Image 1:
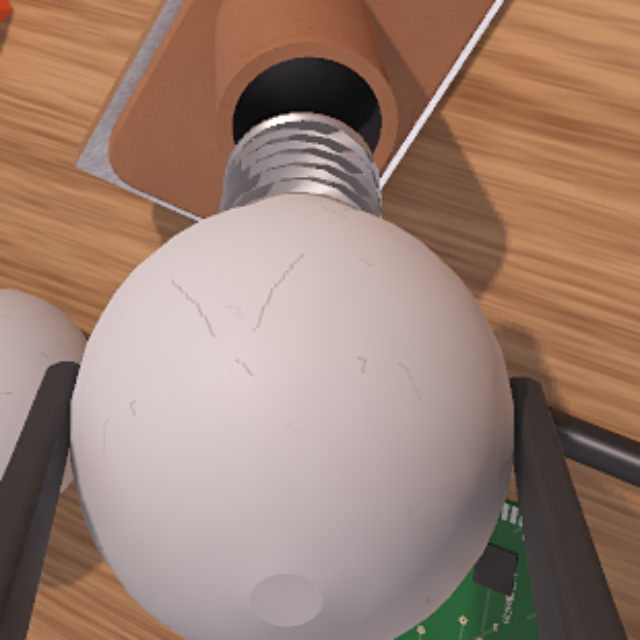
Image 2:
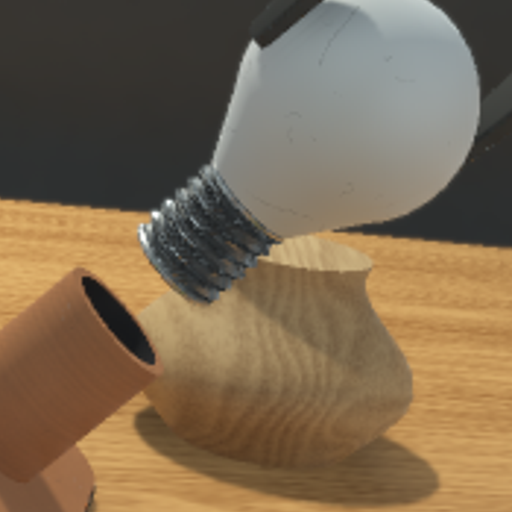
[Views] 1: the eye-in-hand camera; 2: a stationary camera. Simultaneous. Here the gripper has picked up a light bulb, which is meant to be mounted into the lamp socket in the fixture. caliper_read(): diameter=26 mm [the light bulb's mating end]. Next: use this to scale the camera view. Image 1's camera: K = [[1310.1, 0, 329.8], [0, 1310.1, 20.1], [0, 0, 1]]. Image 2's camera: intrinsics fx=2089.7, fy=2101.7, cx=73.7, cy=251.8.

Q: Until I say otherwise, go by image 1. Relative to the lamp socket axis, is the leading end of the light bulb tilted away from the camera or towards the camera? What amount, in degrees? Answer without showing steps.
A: Towards, 1.8 degrees
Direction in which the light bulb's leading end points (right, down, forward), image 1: [0.00, -0.42, 0.91]
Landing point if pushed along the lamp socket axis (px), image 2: [113, 315]
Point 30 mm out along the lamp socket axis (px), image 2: [215, 241]
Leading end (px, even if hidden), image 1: [302, 176]
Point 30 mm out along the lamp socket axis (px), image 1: [319, 211]

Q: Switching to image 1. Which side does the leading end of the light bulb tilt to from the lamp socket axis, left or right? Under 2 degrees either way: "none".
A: Right
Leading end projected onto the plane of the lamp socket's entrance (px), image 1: [296, 126]
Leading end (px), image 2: [172, 268]
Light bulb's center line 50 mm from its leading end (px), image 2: [328, 127]
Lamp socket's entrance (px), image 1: [307, 125]
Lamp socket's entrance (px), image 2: [118, 320]
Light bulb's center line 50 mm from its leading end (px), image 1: [294, 376]

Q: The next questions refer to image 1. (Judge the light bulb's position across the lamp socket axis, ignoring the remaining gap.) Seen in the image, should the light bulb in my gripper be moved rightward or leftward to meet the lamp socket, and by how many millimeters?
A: Rightward, 2.0 mm

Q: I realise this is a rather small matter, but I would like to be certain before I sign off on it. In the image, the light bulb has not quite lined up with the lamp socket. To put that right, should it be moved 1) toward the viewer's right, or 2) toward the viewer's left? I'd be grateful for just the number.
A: 1
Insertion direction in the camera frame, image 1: [-0.08, -0.38, 0.92]
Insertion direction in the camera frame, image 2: [-0.75, 0.62, 0.23]

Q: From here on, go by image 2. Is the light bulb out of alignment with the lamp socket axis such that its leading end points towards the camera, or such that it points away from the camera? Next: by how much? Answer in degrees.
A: Away, 4.8 degrees

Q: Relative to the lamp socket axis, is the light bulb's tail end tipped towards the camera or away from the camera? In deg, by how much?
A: Towards, 4.8 degrees
